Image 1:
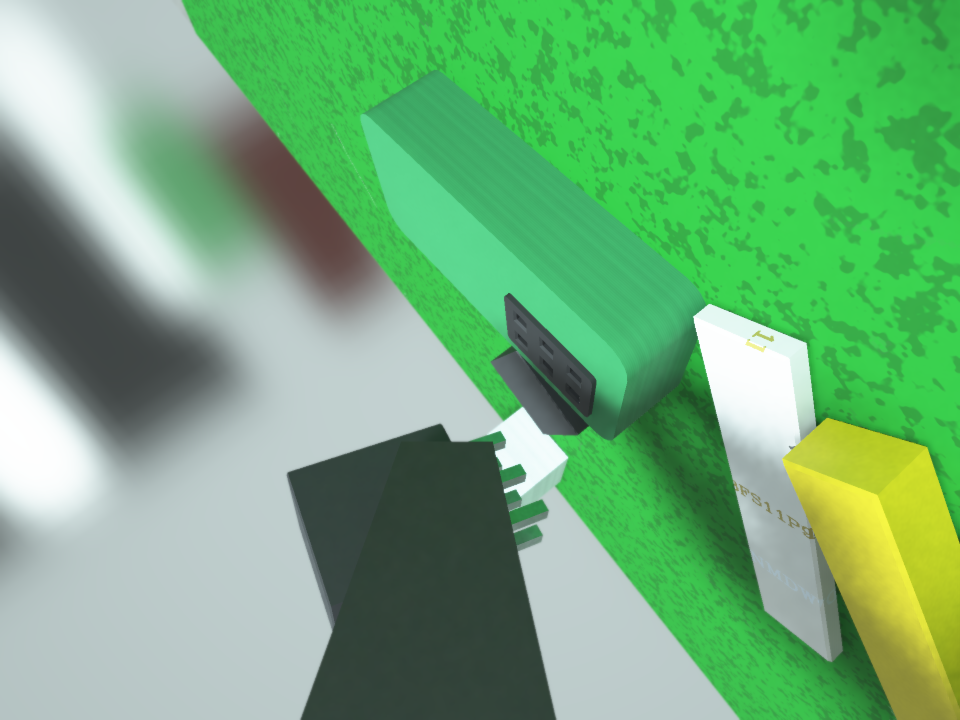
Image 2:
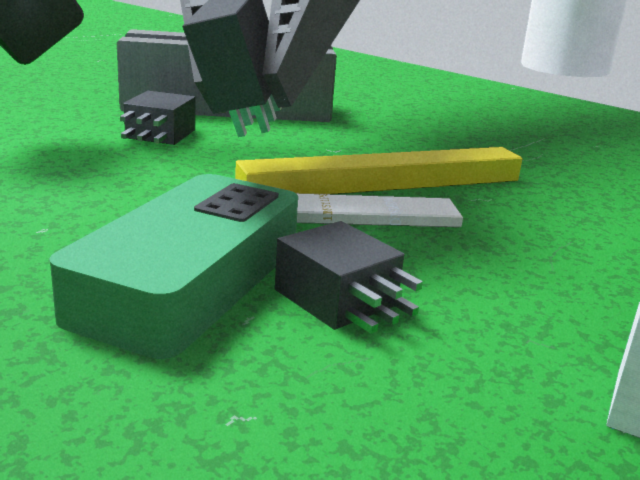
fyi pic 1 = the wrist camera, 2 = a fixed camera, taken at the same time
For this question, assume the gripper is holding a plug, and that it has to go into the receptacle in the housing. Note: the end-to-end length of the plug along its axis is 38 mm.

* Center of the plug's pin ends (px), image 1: [520, 485]
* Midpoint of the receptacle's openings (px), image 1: [546, 357]
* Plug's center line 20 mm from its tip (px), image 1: [417, 523]
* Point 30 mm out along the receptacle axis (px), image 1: [426, 449]
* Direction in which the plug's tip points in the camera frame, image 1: [0.90, -0.26, 0.33]
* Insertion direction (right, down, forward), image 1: [0.78, -0.58, 0.22]
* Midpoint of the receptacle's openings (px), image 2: [237, 199]
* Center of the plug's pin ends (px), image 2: [260, 121]
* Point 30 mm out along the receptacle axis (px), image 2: [240, 106]
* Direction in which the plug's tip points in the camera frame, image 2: [0.26, 0.81, 0.52]
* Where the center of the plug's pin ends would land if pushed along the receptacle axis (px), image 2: [258, 182]
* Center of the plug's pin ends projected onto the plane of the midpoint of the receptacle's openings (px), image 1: [606, 415]
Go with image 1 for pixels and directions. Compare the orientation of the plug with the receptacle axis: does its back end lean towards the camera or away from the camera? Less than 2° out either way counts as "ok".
Towards
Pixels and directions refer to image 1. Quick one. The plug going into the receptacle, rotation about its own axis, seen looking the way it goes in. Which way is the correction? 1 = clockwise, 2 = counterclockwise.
1
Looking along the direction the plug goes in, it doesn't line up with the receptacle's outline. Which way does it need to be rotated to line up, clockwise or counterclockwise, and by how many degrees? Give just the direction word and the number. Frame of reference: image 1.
clockwise 11
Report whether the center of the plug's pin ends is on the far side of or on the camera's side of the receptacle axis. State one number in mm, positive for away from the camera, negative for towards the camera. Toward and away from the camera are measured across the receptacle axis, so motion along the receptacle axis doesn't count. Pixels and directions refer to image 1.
-6.7
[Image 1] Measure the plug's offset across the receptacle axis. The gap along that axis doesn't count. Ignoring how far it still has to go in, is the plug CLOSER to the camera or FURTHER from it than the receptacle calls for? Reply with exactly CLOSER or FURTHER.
CLOSER
